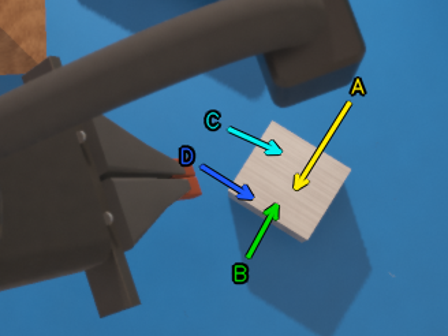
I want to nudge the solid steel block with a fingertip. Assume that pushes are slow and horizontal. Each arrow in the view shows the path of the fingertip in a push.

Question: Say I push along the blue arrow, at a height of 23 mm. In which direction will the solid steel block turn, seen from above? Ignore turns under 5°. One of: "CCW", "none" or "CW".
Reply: CCW

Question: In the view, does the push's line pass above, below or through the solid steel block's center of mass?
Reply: Below it

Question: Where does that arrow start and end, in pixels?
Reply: From (202, 166) to (251, 197)
